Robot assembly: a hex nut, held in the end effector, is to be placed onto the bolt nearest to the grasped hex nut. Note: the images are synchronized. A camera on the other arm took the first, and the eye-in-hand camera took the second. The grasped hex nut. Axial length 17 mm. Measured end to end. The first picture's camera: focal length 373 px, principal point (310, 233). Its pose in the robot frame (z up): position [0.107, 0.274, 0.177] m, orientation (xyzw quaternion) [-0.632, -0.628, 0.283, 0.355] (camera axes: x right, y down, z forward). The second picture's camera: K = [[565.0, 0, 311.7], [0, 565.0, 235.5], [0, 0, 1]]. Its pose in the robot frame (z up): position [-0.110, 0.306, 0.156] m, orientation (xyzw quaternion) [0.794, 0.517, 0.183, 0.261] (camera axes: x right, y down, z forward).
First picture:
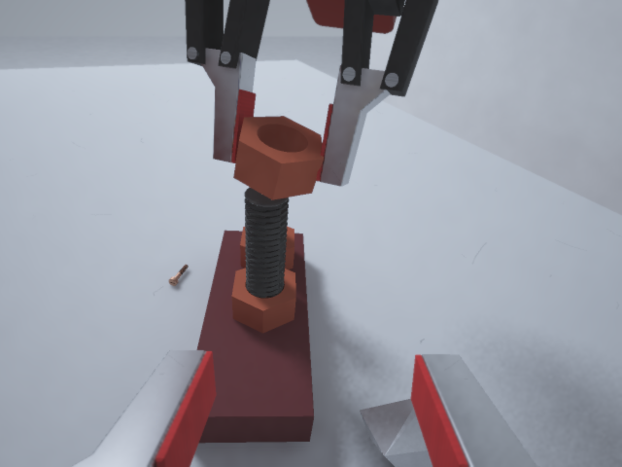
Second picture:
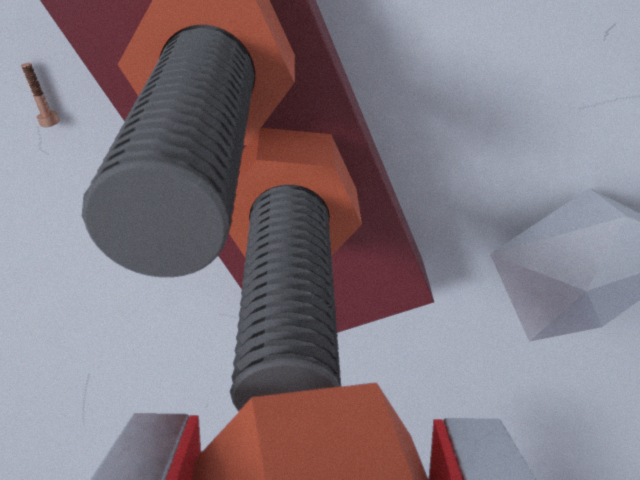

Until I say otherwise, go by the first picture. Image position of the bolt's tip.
(266, 192)

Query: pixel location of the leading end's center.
(274, 173)

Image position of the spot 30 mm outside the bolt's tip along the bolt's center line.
(268, 125)

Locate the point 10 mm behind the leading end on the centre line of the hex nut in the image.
(279, 152)

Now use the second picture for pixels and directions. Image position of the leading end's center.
(303, 449)

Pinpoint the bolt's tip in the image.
(286, 399)

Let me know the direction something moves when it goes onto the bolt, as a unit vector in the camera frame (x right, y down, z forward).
[-0.02, -0.60, 0.80]

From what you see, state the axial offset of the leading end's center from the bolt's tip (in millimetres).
10.1

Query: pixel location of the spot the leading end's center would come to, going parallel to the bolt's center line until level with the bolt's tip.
(303, 397)

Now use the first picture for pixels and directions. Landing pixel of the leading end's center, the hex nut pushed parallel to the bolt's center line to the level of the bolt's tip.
(273, 194)

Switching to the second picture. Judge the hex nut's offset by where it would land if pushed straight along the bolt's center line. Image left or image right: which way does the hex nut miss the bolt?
Image right

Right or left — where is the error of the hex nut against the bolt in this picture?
Right

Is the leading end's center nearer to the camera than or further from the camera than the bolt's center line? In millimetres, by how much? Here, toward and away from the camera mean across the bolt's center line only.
0.6 mm nearer

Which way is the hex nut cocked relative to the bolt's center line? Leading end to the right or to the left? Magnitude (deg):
11.7° left

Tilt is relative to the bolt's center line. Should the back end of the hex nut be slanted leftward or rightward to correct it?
It should be slanted leftward.

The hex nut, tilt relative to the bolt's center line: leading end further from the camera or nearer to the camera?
nearer

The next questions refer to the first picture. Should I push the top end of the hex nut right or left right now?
Left
